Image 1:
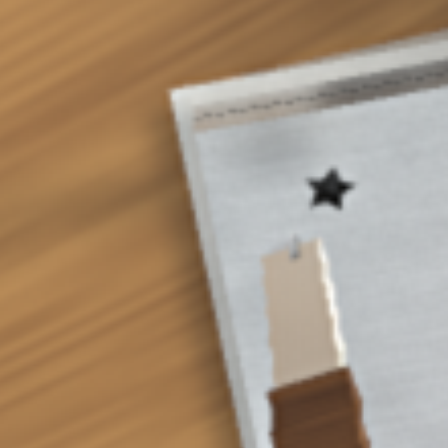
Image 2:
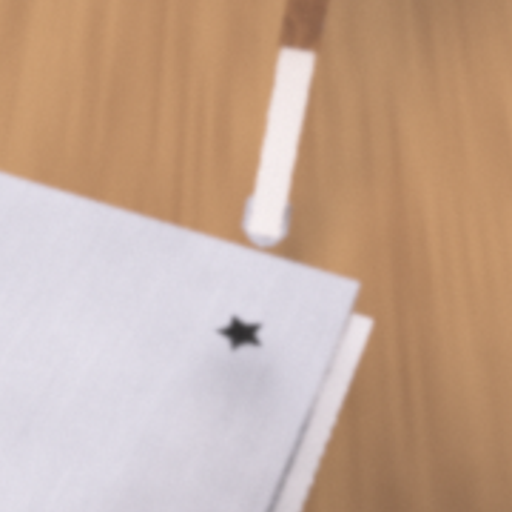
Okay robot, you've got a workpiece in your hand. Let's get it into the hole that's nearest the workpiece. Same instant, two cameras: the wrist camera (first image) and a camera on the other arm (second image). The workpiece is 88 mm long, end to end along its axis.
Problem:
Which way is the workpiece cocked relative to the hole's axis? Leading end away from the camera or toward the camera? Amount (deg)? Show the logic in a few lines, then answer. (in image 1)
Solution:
If it were straight, the workpiece would be seen about 30° from end-on
It's seen about 30° from end-on
Its tail end leans 30 - 30 = 0°
=> 0 deg
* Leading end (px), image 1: (291, 242)
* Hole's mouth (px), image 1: (329, 189)
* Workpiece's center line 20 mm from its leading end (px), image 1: (303, 324)
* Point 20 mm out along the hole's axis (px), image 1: (347, 263)
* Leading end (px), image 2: (262, 241)
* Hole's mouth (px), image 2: (240, 333)
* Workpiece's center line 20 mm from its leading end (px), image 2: (284, 123)
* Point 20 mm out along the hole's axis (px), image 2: (258, 225)
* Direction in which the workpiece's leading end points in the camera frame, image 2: [-0.02, 0.72, 0.70]
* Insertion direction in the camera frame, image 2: [-0.01, 0.72, 0.70]
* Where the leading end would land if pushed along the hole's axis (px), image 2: (252, 302)
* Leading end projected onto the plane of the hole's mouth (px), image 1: (284, 201)
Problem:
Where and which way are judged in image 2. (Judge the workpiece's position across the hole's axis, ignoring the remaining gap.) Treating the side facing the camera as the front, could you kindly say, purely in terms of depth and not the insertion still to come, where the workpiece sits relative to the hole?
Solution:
Behind it
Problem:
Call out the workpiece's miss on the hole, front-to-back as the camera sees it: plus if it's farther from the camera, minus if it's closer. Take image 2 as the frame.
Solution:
+6.4 mm
